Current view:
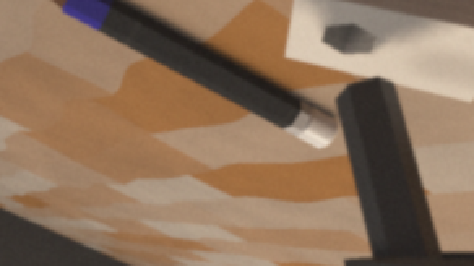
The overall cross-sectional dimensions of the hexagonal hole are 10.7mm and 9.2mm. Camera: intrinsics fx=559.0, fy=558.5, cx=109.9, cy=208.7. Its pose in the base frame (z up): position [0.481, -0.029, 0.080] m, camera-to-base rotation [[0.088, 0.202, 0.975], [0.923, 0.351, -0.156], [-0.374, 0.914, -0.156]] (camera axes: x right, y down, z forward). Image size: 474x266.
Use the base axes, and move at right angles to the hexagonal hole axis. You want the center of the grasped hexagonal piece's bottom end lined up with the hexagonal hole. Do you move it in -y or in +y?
-y
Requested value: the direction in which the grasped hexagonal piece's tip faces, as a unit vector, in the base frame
[0.10, -0.46, -0.88]
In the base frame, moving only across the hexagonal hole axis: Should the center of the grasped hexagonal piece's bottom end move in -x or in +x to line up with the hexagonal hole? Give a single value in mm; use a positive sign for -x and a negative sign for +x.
0
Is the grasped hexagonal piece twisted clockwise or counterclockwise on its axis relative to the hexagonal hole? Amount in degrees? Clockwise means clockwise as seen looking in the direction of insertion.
clockwise, 16.3°
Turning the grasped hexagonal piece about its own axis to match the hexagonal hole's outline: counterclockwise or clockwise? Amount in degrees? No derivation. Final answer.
counterclockwise, 16.3°
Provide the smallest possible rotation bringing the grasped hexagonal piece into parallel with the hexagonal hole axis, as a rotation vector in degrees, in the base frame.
[28, 6, 0]
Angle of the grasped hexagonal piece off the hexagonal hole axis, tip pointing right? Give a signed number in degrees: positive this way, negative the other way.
-28.2
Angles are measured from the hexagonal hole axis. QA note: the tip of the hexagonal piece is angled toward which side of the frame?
Left
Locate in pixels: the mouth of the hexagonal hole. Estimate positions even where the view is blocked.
(348, 39)
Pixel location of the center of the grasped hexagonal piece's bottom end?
(363, 90)
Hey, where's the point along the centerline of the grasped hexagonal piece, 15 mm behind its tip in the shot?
(383, 166)
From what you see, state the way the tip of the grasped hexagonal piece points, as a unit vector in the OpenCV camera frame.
[-0.09, -0.95, 0.31]
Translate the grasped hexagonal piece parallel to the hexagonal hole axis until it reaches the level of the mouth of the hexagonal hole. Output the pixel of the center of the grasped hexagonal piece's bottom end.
(377, 50)
